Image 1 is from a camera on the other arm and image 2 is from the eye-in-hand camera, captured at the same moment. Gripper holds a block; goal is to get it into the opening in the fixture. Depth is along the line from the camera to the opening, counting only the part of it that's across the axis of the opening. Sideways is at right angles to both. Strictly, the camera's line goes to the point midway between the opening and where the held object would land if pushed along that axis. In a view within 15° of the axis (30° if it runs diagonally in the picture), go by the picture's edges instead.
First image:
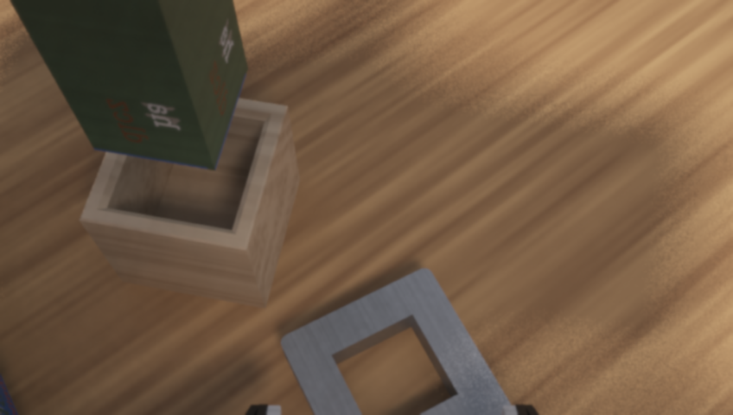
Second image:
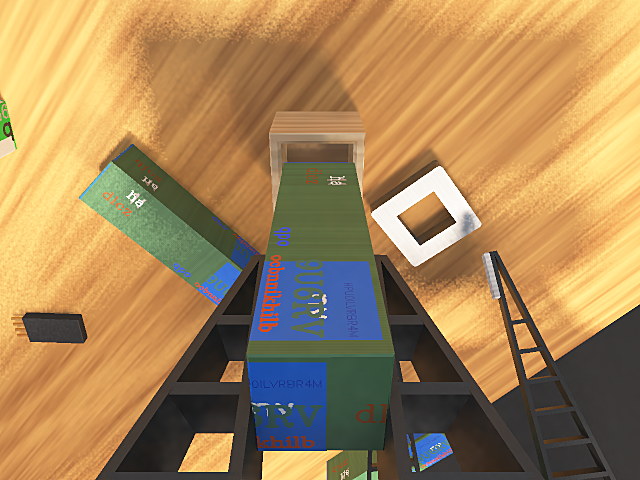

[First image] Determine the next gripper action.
Move the block 1.1 mm to the left. Then push it straight in.
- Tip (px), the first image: [173, 109]
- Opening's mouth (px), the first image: [186, 160]
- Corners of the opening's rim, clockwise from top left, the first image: [145, 98], [264, 117], [231, 227], [104, 205]
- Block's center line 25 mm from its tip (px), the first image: [137, 14]
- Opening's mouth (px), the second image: [317, 178]
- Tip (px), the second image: [319, 194]
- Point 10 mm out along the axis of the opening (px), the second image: [317, 189]
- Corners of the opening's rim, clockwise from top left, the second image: [280, 144], [353, 144], [351, 210], [283, 210]
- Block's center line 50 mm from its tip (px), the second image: [319, 286]
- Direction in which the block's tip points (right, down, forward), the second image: [0.00, -0.48, 0.87]
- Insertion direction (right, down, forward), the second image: [0.00, -0.49, 0.87]
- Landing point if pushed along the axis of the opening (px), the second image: [319, 176]
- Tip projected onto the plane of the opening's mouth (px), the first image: [191, 156]
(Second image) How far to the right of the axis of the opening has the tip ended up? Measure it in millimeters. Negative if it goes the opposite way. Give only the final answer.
0.7
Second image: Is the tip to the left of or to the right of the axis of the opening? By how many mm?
Right, 0.7 mm
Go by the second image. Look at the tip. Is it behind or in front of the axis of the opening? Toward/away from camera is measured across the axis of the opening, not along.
In front
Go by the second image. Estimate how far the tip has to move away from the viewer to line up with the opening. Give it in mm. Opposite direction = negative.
1.0
